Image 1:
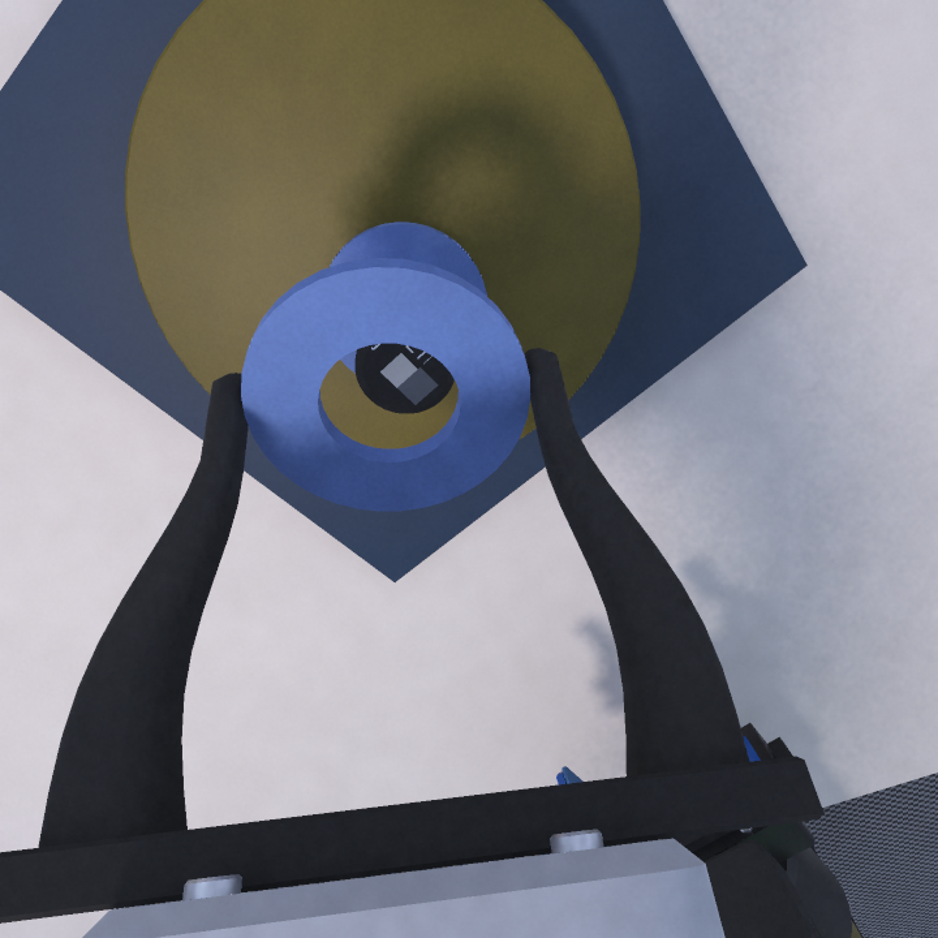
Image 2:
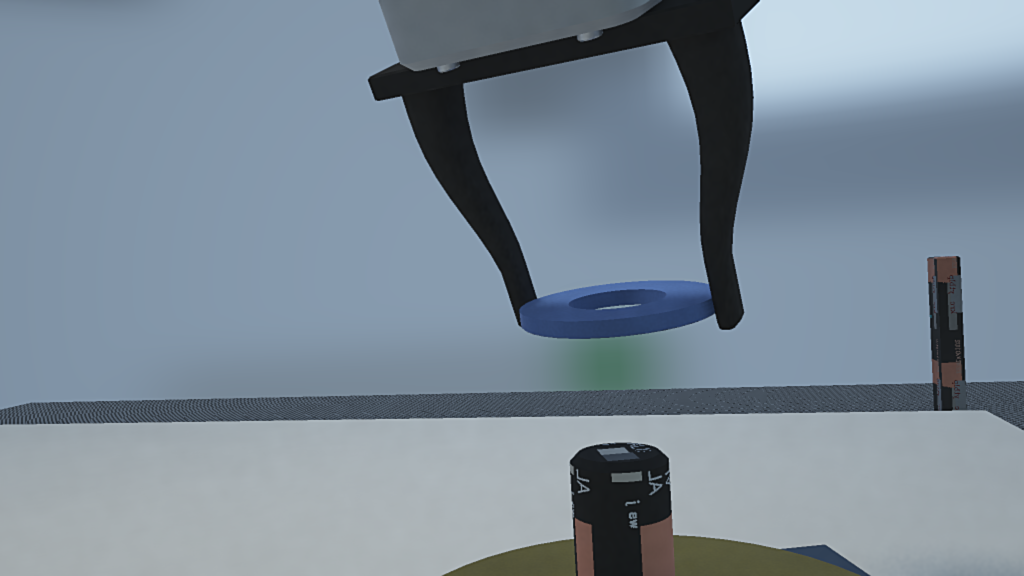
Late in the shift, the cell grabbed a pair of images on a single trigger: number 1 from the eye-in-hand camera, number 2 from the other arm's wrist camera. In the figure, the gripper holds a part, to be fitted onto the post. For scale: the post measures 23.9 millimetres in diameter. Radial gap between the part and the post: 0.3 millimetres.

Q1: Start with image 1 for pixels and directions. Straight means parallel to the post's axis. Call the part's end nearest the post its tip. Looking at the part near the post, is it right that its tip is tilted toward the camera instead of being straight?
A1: Yes
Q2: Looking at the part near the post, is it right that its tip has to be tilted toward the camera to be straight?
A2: No
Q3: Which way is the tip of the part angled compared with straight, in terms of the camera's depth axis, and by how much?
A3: Toward the camera, 8°
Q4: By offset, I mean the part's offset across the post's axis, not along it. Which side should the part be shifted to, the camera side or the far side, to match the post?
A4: The far side, 9 mm.
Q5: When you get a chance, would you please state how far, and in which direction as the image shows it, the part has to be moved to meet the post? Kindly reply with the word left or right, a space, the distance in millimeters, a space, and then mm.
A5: right 3 mm
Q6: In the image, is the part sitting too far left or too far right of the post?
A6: Left
